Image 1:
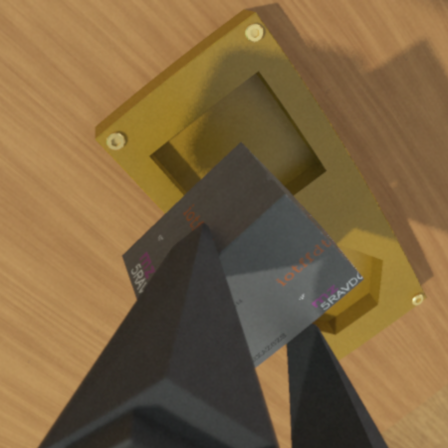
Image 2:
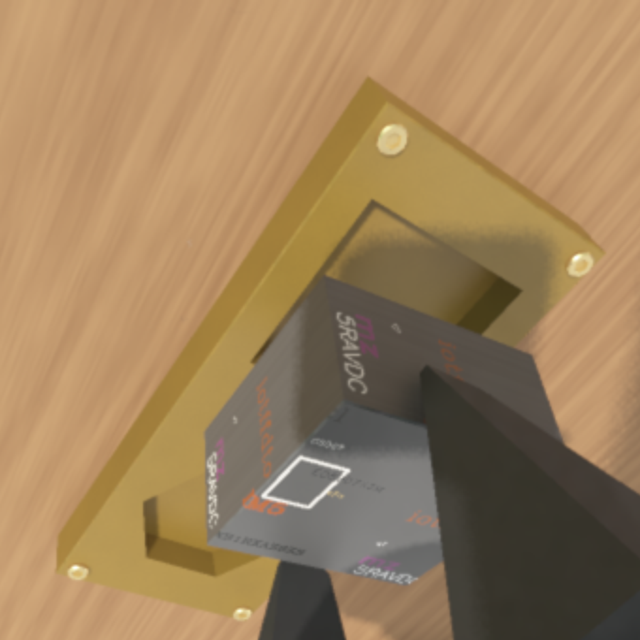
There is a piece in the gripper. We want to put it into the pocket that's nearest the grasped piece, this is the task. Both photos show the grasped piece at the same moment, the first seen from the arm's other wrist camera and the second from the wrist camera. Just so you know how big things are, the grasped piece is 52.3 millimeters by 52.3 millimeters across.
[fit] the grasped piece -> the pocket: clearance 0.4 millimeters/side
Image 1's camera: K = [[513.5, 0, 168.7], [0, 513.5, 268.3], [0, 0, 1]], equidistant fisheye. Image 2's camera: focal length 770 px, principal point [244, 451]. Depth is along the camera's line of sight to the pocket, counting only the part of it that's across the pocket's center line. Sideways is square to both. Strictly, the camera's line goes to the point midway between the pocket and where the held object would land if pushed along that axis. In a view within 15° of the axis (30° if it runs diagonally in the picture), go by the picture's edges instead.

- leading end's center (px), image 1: [228, 238]
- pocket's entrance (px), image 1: [242, 162]
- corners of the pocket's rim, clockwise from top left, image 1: [148, 156], [258, 70], [326, 171], [227, 245]
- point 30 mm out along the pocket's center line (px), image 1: [264, 193]
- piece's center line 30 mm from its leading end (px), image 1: [263, 297]
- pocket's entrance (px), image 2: [385, 326]
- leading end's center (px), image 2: [360, 393]
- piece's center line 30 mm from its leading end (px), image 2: [380, 508]
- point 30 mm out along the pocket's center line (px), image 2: [419, 397]
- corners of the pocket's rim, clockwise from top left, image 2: [372, 198], [523, 290], [395, 426], [249, 362]
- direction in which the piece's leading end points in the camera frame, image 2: [-0.05, -0.81, 0.58]
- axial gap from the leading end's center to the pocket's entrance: 36.9 mm
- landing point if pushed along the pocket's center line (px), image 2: [324, 303]
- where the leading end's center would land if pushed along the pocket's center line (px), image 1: [207, 195]
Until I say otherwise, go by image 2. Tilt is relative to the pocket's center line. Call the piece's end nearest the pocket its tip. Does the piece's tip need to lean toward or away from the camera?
It needs to lean away from the camera.
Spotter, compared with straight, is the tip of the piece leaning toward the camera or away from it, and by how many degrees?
Toward the camera, 7.5°
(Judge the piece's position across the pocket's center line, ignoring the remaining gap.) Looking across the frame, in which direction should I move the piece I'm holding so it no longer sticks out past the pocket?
To the right.
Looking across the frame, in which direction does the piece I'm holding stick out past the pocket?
To the left.
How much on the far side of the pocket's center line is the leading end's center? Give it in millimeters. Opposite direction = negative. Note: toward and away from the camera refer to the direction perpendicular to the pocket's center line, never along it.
-15.4
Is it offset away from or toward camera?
Toward
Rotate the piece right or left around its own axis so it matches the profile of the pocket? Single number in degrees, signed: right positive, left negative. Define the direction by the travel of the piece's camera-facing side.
6.3
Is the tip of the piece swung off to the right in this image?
Yes.
